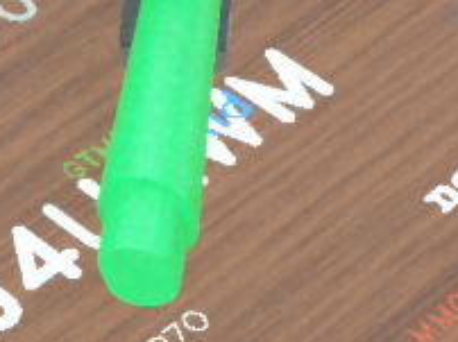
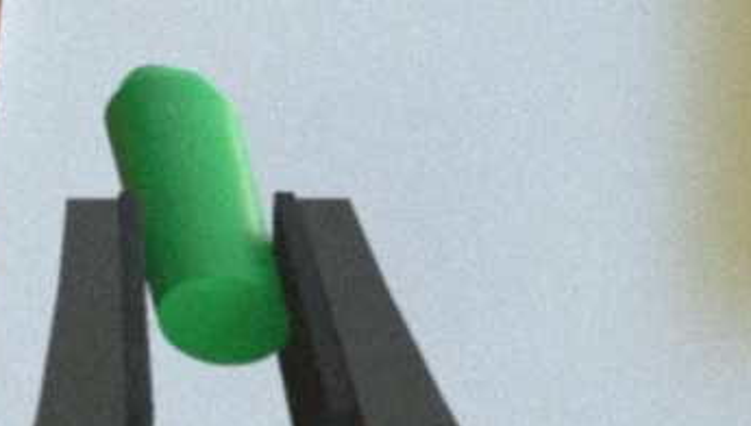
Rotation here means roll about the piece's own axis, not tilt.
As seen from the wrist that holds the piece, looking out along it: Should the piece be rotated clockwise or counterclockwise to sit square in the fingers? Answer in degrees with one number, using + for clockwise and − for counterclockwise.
-14
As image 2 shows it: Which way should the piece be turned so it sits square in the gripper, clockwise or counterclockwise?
Counterclockwise
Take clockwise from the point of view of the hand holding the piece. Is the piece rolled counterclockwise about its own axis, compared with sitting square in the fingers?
No
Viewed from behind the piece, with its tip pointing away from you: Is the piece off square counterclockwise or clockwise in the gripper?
Clockwise
